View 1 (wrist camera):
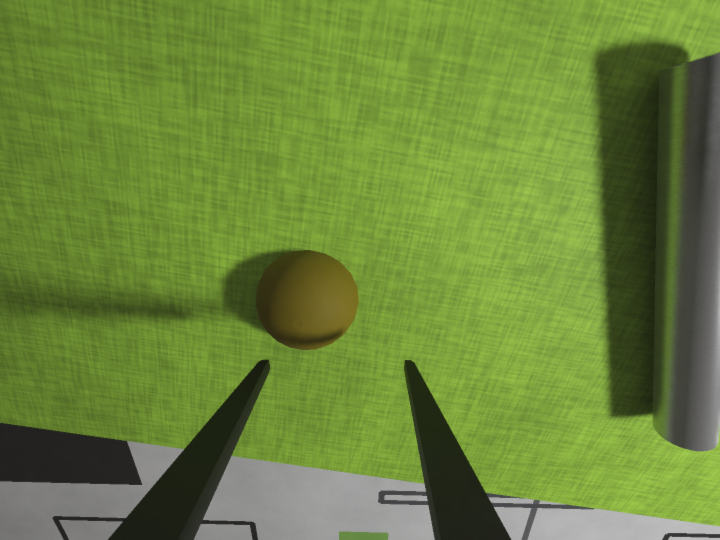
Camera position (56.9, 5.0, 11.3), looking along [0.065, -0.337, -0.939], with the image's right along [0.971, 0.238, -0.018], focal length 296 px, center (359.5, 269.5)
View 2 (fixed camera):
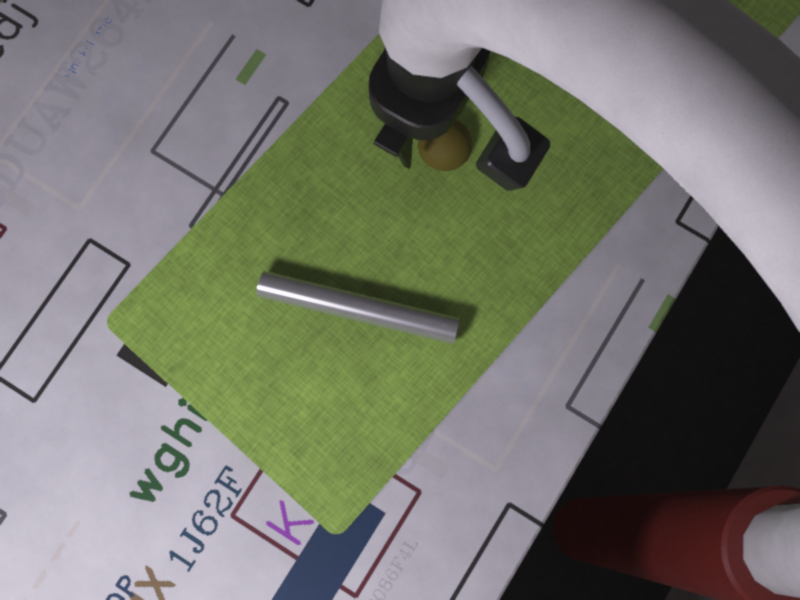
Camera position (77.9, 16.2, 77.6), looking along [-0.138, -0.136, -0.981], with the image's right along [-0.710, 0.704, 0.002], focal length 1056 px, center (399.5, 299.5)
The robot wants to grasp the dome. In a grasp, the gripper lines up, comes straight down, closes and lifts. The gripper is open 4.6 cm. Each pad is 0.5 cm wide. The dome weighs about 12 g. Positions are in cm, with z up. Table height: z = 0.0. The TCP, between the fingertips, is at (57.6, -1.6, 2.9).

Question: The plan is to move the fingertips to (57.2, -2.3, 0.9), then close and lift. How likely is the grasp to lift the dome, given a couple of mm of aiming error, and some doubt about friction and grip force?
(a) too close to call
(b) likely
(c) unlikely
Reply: c

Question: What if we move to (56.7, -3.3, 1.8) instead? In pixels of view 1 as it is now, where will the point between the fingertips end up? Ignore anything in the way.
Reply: (309, 376)

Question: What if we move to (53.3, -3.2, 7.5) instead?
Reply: (99, 526)

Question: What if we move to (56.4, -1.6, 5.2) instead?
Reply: (287, 412)

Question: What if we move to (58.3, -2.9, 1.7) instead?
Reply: (350, 375)

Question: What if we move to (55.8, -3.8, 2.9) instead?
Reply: (275, 403)

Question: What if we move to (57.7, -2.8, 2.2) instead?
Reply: (334, 377)
